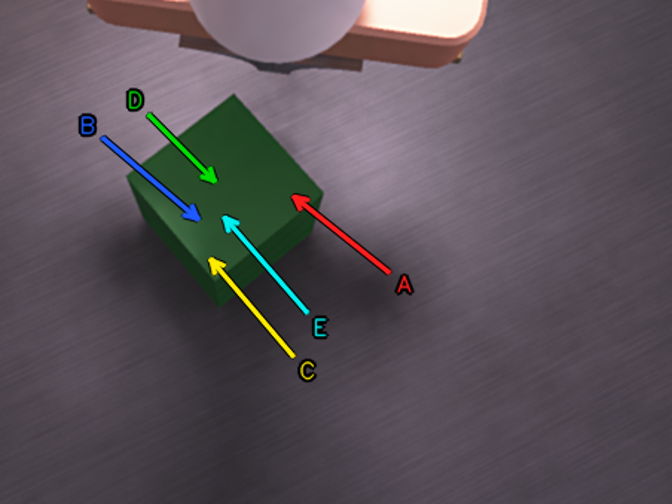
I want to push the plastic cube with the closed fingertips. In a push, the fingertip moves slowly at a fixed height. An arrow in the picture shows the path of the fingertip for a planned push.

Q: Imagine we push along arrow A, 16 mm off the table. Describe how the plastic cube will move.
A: It slides, and turns counterclockwise by about 25° (seen from above).
